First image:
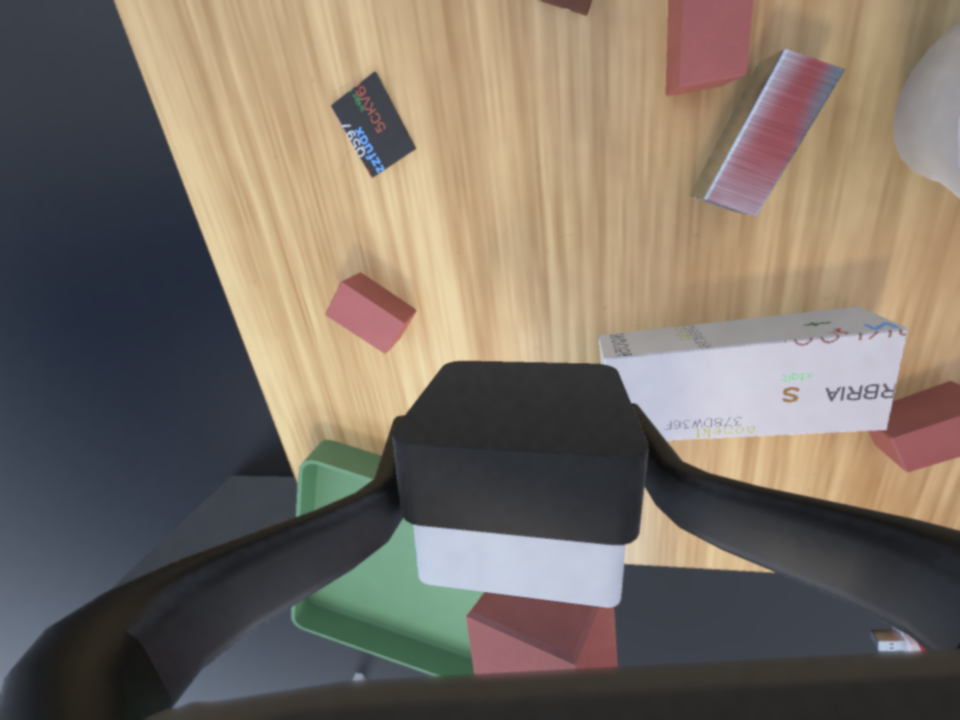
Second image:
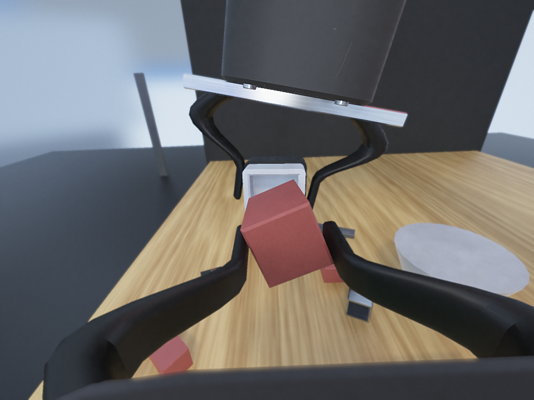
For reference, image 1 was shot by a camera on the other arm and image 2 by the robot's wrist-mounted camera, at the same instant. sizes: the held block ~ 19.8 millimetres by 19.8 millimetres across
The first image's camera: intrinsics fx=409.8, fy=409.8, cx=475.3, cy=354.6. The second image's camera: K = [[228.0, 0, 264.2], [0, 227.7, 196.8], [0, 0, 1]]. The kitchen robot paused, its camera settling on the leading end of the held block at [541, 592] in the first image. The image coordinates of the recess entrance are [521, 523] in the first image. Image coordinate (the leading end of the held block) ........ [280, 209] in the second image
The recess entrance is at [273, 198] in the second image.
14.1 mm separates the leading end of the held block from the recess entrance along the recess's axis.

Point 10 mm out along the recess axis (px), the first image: [522, 569]
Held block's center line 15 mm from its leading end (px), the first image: [548, 660]
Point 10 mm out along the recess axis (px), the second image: [272, 207]
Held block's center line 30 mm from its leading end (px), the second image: [287, 241]
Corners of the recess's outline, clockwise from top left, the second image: [249, 175], [298, 175], [297, 220], [251, 220]
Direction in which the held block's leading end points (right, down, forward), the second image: [0.00, -0.26, 0.97]
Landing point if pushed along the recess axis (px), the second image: [281, 197]
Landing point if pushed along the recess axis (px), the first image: [542, 527]
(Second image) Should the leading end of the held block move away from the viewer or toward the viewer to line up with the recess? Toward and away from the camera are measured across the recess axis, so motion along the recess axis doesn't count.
Away
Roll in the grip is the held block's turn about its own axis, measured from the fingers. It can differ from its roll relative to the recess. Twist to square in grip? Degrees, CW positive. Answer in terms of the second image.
+21.4°
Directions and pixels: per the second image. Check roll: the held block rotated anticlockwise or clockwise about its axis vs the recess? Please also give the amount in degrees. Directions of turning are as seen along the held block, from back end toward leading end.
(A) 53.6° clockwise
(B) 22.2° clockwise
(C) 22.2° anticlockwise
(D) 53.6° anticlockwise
C
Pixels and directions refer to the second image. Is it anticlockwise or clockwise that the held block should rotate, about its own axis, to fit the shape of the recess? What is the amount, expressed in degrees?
Clockwise, 22.2°
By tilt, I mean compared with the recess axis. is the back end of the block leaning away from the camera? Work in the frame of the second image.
no
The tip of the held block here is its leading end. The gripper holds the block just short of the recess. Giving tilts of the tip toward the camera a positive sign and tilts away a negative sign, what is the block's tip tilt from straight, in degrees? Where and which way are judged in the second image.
-6.1°
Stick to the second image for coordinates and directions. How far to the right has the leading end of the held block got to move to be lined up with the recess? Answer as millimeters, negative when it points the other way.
-3.3
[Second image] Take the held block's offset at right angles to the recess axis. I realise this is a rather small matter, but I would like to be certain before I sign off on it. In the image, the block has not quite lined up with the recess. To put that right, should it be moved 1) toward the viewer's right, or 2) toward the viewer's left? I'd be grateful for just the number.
2
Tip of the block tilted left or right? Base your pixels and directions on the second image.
Left
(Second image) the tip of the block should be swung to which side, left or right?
right
